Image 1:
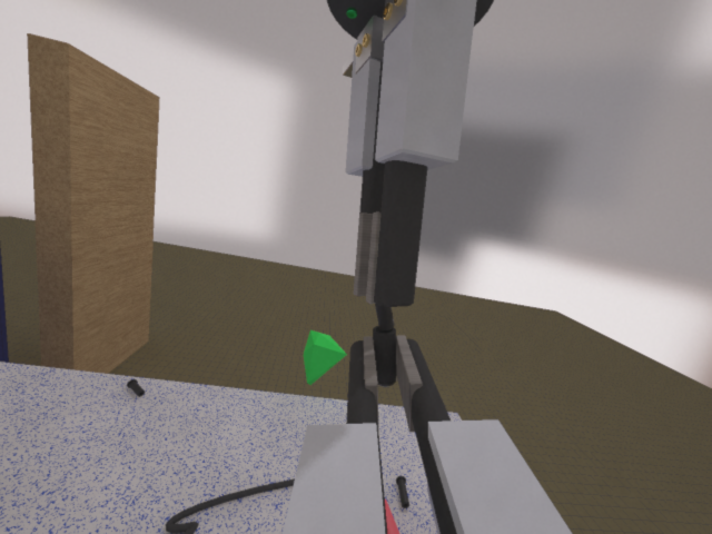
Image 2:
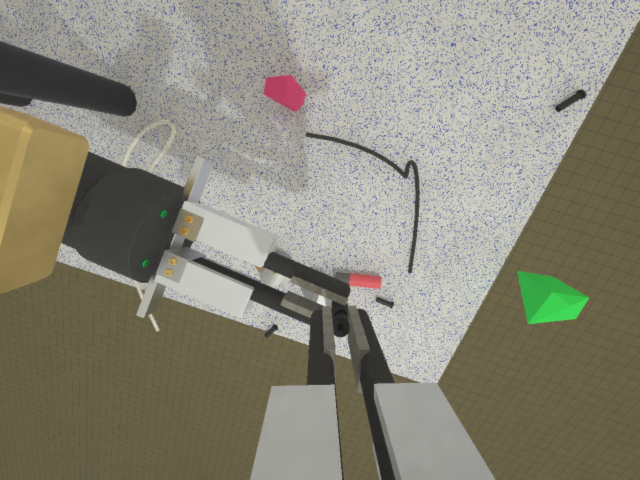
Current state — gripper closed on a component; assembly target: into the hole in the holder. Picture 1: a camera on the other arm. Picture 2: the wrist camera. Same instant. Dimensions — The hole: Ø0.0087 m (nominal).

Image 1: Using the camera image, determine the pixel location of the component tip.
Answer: [386, 326]

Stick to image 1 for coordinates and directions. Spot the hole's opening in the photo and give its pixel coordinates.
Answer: [384, 329]

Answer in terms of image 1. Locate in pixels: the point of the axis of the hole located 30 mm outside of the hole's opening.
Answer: [383, 272]

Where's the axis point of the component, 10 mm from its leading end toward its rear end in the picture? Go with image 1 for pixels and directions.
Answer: [383, 308]

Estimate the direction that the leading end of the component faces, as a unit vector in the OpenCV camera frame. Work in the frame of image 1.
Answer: [0.18, 0.92, 0.34]

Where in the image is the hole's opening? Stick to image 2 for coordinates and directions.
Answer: [341, 316]

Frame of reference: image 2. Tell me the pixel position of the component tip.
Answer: [341, 319]

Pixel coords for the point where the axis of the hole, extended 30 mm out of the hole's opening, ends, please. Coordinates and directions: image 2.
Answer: [343, 336]

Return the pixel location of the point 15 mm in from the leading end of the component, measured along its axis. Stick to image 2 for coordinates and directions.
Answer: [340, 323]

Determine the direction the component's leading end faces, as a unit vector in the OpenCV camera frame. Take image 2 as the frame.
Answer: [0.10, 0.12, 0.99]

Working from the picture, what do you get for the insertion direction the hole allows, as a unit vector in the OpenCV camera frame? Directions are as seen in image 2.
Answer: [0.04, -0.06, 1.00]

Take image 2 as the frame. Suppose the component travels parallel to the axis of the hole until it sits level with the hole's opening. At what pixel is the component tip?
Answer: [340, 318]

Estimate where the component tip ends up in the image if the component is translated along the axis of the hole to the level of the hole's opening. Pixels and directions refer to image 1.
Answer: [386, 328]

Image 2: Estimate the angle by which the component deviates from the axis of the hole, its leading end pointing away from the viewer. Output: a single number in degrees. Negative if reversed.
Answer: 11

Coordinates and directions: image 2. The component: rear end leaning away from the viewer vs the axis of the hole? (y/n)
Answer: no

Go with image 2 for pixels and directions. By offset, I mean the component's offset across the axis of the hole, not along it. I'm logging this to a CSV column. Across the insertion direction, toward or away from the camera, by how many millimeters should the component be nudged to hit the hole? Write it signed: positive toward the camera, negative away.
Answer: 1

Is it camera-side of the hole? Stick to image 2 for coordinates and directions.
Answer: No.

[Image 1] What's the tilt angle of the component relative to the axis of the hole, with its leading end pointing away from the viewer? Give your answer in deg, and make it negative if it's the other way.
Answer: 8

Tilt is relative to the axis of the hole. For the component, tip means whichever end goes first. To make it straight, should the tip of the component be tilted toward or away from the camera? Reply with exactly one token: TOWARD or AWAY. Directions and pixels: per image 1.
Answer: TOWARD
